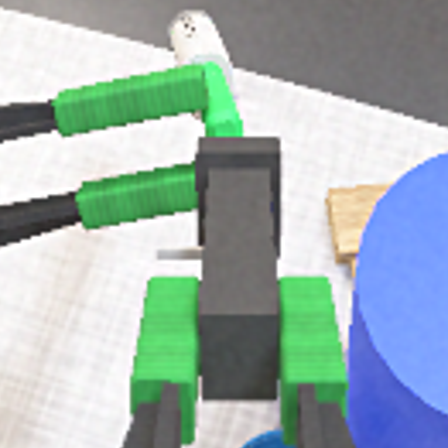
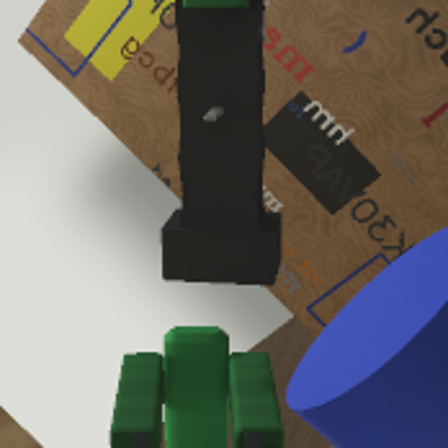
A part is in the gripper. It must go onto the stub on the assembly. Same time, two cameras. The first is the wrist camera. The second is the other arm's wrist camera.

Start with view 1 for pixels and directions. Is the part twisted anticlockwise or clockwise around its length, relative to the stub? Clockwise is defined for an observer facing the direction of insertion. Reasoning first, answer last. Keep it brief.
Across its leading end, its midline runs from (197, 188) to (279, 188)
Matched to the stub, that would run from (198, 195) to (279, 181)
So it's rolled about 11° clockwise
Answer: Clockwise

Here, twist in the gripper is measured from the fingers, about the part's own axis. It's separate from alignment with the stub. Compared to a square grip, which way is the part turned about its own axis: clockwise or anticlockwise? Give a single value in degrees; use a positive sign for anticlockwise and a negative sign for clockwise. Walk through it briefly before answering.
Across its leading end, its midline runs from (197, 188) to (279, 188)
Square in the fingers, that would run from (197, 188) to (279, 188)
So it's rolled about 0°
Answer: 0

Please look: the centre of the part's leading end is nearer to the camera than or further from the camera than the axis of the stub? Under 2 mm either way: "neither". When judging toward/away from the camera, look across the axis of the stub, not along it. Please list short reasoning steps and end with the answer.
View 1: leading end at (238, 188), stub at (228, 143)
View 2: leading end at (223, 269), stub at (196, 329)
Let g be the gap along the axis, d the offset away from view 1's camera, and s the offset to the right in view 1
s ≈ -0.8 mm
In view 1 it looks 10.2 mm out along the axis: 0.3 g + 0.95 d + 0.01 s = 10.2
In view 2 it looks 13.2 mm out along the axis: 0.95 g + 0.03 d + 0.3 s = 13.2
Solving: g = 13.9 mm, d = 6.3 mm
Answer: Further

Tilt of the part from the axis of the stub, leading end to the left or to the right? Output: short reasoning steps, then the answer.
Leading end at (238, 188)
50 mm back along its center line: (238, 282)
If it were straight, that would be at (266, 278)
The difference has a component of 27.9 px to the left
At about 5.57 px/mm, that's 27.9 / 5.57 = 5.0 mm
Its rear end leans asin(5.0 / 50) = 6° that way, so its leading end points to the right
Answer: Right
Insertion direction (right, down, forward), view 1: [-0.05, -0.39, 0.92]
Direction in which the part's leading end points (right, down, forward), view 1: [0.05, -0.41, 0.91]
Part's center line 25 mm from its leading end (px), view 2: (223, 159)
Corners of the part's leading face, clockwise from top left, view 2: (177, 254), (281, 259), (274, 286), (161, 281)
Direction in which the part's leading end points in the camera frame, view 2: [0.03, 0.91, 0.41]
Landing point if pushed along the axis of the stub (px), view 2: (223, 329)
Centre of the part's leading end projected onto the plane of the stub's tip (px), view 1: (232, 169)

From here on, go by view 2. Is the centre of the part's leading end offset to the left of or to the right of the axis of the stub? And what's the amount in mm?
6.4 mm right

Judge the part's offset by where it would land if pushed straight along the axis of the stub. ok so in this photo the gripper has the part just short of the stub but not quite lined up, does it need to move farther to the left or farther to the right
farther to the left
